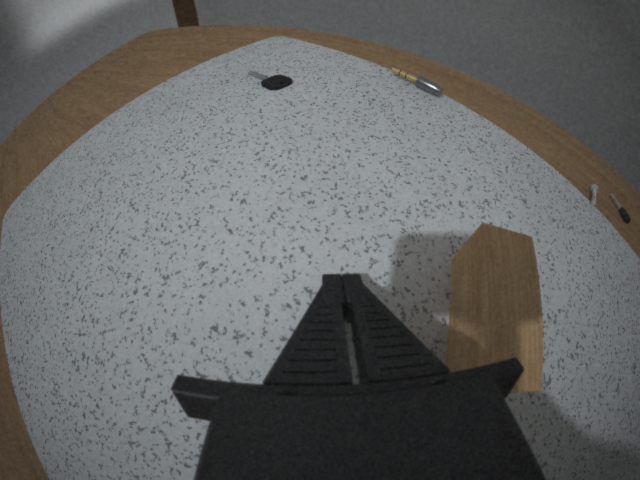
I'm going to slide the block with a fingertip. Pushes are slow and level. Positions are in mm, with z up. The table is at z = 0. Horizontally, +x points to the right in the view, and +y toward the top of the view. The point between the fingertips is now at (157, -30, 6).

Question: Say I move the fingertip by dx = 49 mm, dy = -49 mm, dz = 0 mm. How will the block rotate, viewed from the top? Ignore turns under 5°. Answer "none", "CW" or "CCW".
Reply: CCW
